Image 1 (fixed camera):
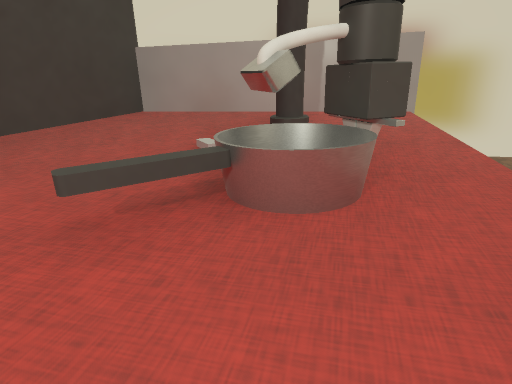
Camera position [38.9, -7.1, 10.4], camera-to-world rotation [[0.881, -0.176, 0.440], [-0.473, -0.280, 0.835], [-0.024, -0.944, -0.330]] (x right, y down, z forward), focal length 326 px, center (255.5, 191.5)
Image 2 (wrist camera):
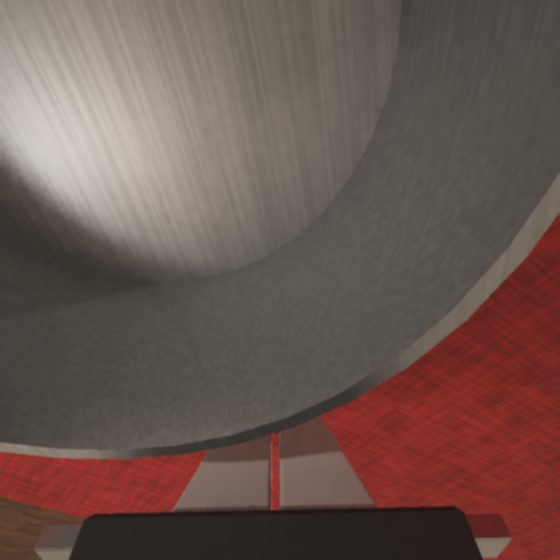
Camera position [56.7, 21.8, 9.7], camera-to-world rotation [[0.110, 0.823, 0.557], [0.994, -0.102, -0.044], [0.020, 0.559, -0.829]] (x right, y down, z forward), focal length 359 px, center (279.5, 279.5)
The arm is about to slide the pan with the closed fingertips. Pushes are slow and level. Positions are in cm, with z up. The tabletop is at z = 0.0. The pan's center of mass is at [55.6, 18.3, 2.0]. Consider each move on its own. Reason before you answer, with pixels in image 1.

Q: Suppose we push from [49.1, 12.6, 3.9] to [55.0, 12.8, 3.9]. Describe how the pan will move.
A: Center of mass: [286, 170]
Path: [253, 175] to [317, 163]
Looking along the push, its line passes 5.5 cm right of the center of mass.
Pushing on the right turns it counterclockwise.
Answer: It slides, and turns counterclockwise by about 25° (seen from above).

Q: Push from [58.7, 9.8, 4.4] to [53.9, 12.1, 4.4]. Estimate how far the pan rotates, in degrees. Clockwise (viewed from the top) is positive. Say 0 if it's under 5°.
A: Center of mass: [286, 170]
Path: [381, 157] to [312, 159]
Looking along the push, its line passes 6.3 cm left of the center of mass.
Pushing on the left turns it clockwise.
Answer: 23
